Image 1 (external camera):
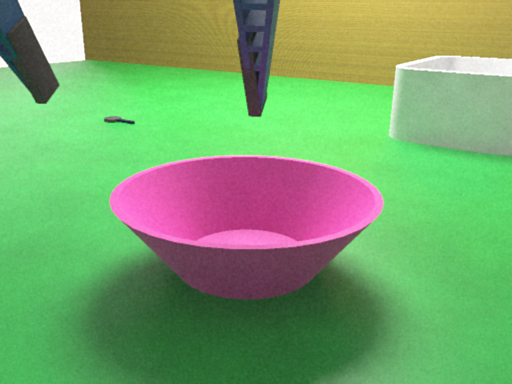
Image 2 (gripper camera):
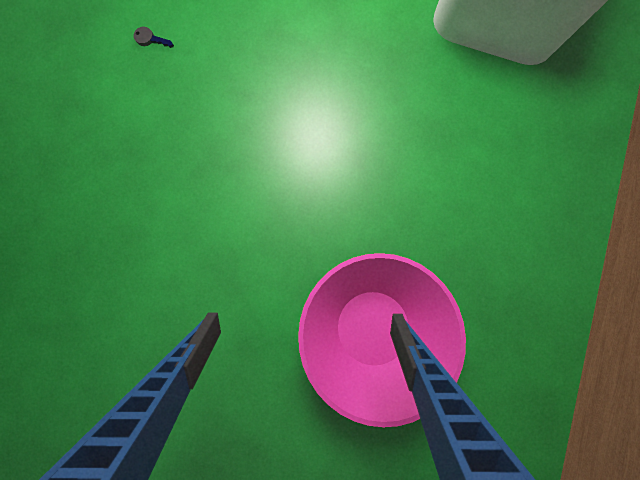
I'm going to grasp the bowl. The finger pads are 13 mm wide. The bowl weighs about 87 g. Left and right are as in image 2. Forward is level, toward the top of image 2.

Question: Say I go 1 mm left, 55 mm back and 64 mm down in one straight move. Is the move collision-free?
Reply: No.
